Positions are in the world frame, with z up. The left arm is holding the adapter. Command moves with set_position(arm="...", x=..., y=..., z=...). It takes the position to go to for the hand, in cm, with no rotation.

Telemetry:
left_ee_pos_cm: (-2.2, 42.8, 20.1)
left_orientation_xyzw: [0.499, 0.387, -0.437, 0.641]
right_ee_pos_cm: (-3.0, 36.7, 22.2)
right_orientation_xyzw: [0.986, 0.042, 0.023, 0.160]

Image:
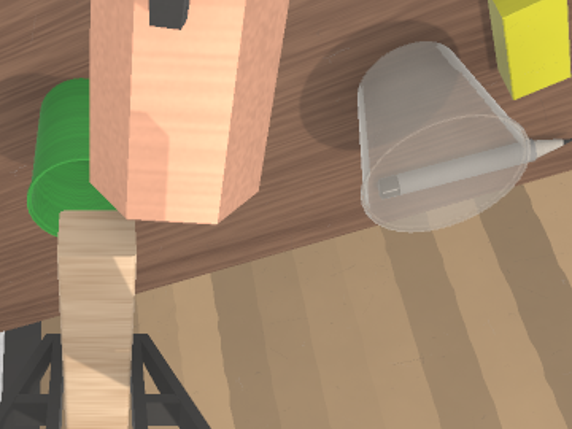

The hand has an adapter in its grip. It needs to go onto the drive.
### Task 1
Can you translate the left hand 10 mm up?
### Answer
set_position(arm="left", x=-2.2, y=42.8, z=21.1)
